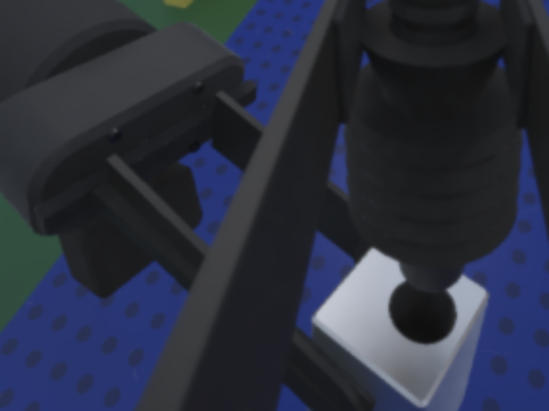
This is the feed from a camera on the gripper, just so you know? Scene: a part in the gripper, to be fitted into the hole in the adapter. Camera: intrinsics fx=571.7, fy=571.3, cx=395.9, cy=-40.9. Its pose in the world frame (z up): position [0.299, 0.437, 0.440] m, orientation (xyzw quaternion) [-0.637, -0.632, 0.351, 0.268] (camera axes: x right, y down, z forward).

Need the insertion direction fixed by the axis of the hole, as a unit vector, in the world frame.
[0.24, -0.19, -0.95]
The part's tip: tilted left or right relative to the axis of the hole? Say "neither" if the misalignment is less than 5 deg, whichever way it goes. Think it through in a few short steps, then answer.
Tip at (431, 263)
50 mm back along its center line: (432, 103)
If it were straight, that would be at (459, 110)
The difference has a component of 27.6 px left
At about 4.49 px/mm, that's 27.6 / 4.49 = 6.1 mm
Its rear end leans asin(6.1 / 50) = 7° that way, so its tip points right
Answer: Right
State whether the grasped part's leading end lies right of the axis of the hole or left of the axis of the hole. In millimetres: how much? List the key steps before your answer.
Tip at (431, 263), hole at (422, 309)
Gap along the axis ≈ 19.4 mm
Pushed straight in, it lands at (422, 312)
Its miss has a component of 0.6 px right
Scale that way ≈ 3.71 px/mm
Offset = 0.6 / 3.71 = 0.2 mm
Answer: 0.2 mm right
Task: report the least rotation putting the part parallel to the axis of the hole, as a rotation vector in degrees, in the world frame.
[-7, 2, -2]
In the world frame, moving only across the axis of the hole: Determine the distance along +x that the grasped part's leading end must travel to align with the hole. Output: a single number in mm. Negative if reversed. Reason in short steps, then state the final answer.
Move right ≈ -0.2 mm, along [0.19, 0.97, -0.15]
Move farther from the camera ≈ 0.9 mm, along [-0.95, 0.14, -0.27]
x: -0.2 × 0.19 + 0.9 × -0.95 = -0.9 mm
Answer: -0.9
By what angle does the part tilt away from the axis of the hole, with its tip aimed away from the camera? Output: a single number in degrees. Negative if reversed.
-1
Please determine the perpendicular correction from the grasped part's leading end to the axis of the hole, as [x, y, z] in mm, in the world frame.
[-0.9, 0.0, -0.2]
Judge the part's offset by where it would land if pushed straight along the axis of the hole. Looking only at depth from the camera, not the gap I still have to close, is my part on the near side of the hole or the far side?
It's on the near side.
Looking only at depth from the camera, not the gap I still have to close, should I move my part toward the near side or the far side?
Toward the far side.
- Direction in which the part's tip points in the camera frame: [0.02, 0.93, 0.38]
